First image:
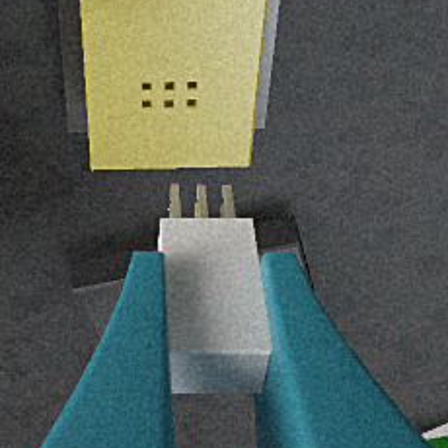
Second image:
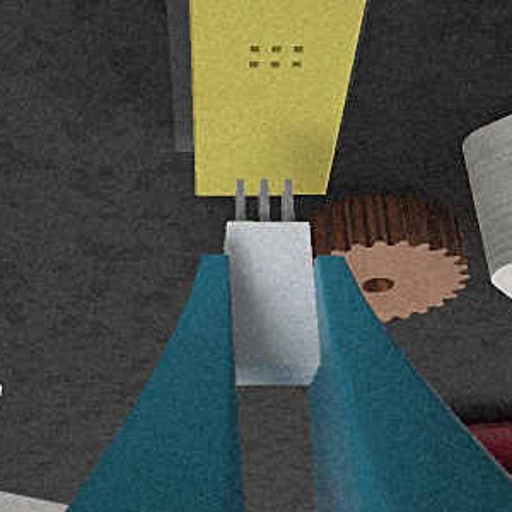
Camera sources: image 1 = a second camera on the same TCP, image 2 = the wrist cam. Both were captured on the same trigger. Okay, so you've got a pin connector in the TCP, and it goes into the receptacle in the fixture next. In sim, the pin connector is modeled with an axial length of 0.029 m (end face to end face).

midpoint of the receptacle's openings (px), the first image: (169, 95)
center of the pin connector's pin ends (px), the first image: (199, 197)
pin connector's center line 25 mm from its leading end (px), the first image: (214, 346)
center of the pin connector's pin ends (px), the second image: (262, 187)
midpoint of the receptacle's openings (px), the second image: (275, 57)
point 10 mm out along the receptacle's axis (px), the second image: (278, 105)
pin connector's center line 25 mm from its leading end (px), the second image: (270, 347)
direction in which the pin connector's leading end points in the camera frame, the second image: [0.00, -0.87, 0.50]
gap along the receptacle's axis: 23.9 mm
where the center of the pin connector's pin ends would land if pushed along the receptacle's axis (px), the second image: (257, 67)
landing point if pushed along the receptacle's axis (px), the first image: (188, 83)

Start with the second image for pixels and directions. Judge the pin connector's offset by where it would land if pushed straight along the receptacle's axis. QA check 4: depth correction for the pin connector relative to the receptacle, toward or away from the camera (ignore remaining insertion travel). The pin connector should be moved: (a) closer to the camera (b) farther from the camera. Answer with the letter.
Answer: a

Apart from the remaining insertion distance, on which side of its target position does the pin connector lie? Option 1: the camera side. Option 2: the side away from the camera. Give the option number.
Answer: 2

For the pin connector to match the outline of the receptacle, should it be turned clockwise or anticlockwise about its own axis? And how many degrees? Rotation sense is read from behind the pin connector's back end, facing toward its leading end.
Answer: anticlockwise, 2.2°

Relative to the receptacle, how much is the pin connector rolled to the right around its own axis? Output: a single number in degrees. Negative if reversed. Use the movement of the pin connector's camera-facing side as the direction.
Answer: 2.2

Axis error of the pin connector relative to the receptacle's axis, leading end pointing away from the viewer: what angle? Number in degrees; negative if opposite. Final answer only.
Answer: -3.1

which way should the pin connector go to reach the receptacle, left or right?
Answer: right

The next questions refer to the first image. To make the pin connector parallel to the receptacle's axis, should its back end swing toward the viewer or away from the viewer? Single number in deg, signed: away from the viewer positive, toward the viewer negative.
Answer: 3.1
